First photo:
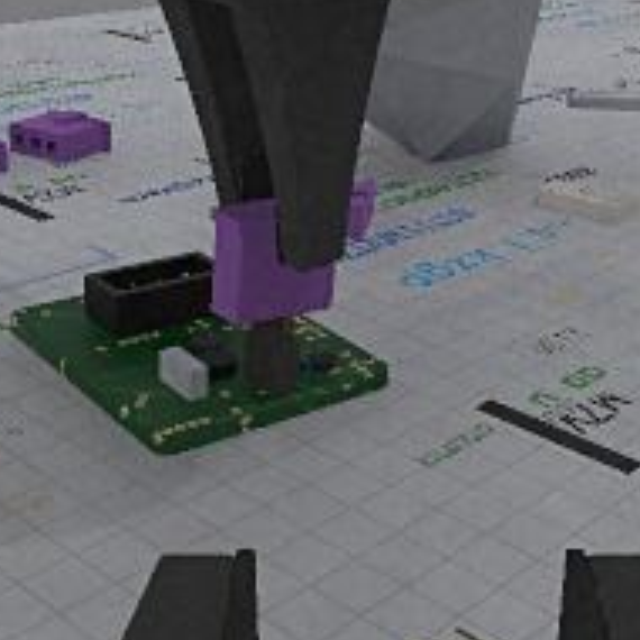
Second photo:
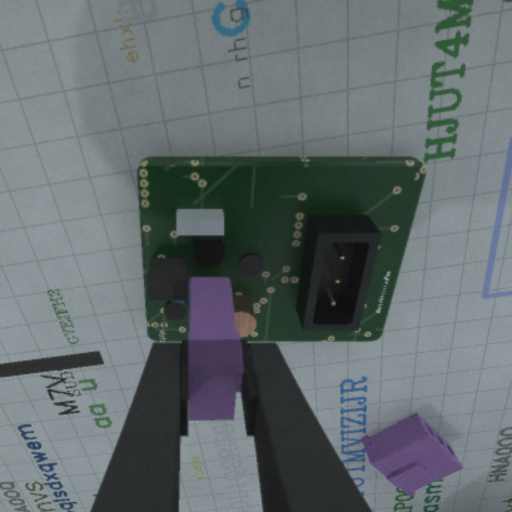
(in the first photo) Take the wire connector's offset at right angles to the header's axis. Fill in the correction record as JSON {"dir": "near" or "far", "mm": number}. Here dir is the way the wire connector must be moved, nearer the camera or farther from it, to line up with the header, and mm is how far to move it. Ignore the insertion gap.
{"dir": "far", "mm": 19.9}
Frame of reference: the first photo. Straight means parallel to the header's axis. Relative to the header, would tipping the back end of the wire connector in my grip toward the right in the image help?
No
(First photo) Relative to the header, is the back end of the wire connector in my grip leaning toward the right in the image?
Yes
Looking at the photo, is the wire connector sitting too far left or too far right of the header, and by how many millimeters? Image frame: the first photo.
Too far right, 20.7 mm
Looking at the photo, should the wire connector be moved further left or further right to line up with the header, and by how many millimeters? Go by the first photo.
Further left, 20.7 mm
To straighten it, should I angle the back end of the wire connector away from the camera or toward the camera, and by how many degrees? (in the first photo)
Toward the camera, 2 degrees
